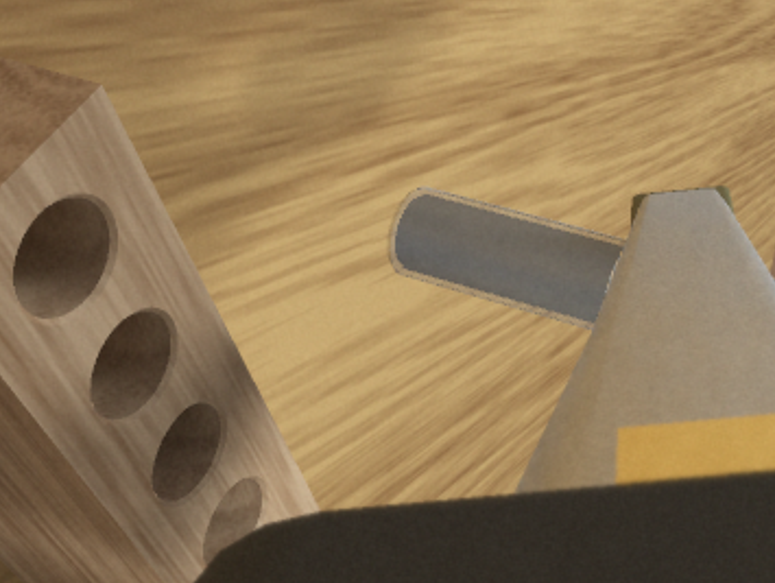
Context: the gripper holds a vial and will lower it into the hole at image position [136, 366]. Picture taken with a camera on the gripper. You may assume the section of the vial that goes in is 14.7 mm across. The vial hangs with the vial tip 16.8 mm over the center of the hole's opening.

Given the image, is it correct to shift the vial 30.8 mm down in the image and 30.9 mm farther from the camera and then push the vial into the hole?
No. That move goes the wrong way. Shift the vial 30.8 mm down in the image and 30.9 mm closer to the camera. Then guide it straight in.
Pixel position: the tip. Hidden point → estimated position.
(409, 229)
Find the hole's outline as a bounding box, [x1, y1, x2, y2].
[94, 312, 174, 421]
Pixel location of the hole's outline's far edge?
(169, 371)
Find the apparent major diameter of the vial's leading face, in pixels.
83 px
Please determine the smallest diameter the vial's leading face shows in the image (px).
38 px
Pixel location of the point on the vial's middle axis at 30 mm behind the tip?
(580, 277)
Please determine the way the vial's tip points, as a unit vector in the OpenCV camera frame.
[-0.93, -0.24, 0.28]
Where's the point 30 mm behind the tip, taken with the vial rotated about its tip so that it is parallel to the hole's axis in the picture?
(580, 278)
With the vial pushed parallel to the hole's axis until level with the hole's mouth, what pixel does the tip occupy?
(319, 204)
